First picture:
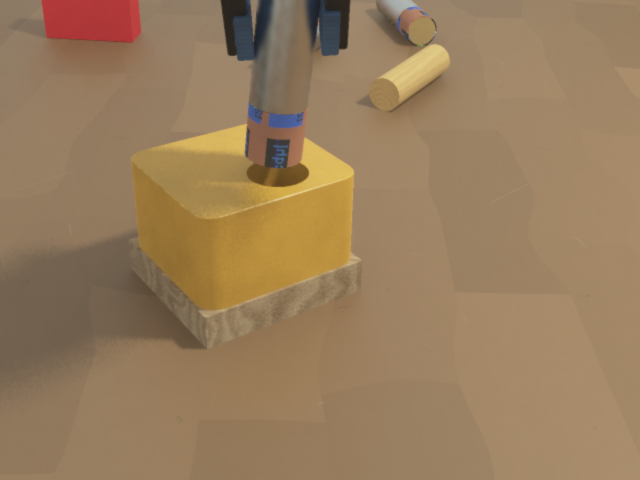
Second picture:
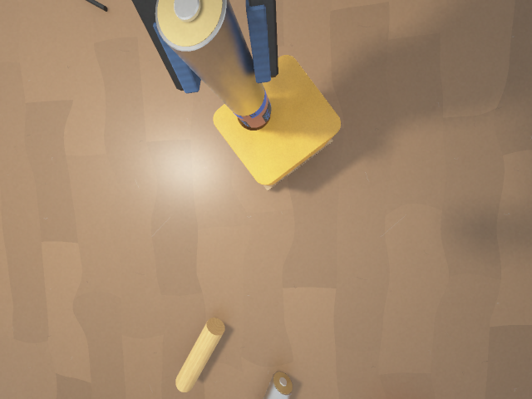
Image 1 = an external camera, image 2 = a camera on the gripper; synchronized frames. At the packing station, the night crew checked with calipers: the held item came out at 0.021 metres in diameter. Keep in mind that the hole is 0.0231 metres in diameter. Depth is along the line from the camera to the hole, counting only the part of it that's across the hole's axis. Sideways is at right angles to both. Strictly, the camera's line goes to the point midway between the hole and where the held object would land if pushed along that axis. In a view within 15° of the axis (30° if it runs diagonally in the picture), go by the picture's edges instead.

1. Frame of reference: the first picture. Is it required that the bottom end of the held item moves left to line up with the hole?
no
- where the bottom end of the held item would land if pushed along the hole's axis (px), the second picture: (256, 114)
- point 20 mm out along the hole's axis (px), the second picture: (247, 98)
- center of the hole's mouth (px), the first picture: (277, 172)
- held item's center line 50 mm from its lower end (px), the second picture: (220, 58)
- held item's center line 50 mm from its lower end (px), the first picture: (286, 22)

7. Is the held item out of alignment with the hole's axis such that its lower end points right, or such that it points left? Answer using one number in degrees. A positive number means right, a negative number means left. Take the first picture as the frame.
-6

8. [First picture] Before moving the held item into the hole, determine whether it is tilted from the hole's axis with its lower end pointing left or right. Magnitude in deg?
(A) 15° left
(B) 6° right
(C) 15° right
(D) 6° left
D
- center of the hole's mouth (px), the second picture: (253, 112)
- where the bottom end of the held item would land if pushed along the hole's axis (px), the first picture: (273, 170)

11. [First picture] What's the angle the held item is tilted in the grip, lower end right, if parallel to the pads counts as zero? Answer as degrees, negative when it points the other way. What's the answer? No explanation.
-9
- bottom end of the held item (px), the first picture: (273, 155)
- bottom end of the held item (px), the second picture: (254, 110)
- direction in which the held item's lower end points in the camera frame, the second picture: [0.19, -0.07, 0.98]

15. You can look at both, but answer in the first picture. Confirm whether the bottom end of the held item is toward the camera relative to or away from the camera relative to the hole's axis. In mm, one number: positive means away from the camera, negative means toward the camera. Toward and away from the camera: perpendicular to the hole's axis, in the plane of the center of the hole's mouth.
1.3

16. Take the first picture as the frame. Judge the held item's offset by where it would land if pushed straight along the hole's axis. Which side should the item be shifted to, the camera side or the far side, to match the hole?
The camera side, 1.3 mm.

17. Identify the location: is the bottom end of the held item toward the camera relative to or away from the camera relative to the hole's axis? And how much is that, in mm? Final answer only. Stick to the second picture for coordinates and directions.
toward, 1.7 mm

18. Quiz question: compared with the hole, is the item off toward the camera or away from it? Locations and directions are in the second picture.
Toward it
